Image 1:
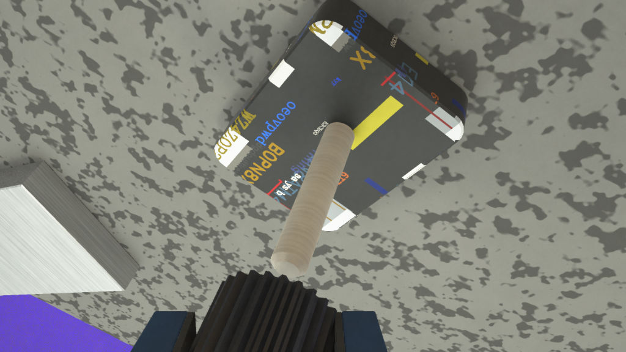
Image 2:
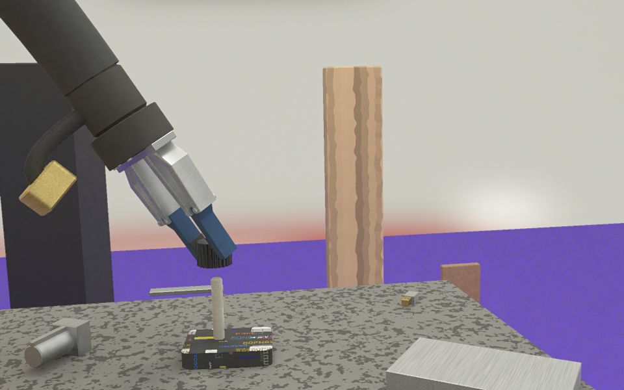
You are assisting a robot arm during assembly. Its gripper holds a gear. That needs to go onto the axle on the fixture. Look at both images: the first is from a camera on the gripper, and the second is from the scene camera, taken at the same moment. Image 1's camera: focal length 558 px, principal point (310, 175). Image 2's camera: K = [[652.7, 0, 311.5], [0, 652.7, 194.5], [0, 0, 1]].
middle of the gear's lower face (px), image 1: (279, 310)
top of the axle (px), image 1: (286, 269)
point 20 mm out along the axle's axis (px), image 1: (260, 338)
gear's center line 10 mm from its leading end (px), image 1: (265, 347)
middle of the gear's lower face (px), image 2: (214, 264)
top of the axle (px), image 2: (216, 277)
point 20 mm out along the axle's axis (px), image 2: (215, 255)
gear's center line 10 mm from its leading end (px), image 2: (214, 253)
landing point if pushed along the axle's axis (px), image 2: (215, 277)
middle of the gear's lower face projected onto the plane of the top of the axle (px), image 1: (294, 271)

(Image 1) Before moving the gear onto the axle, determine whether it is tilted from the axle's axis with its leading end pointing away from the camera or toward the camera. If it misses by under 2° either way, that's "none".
none

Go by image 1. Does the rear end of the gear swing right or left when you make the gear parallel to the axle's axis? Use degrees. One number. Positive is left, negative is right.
0

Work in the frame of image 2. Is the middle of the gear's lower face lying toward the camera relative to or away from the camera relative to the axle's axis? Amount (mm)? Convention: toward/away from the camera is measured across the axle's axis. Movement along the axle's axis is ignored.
away, 1.7 mm

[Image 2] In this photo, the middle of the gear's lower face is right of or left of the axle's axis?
left

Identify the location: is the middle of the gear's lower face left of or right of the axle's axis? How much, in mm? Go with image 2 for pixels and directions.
left, 1.0 mm
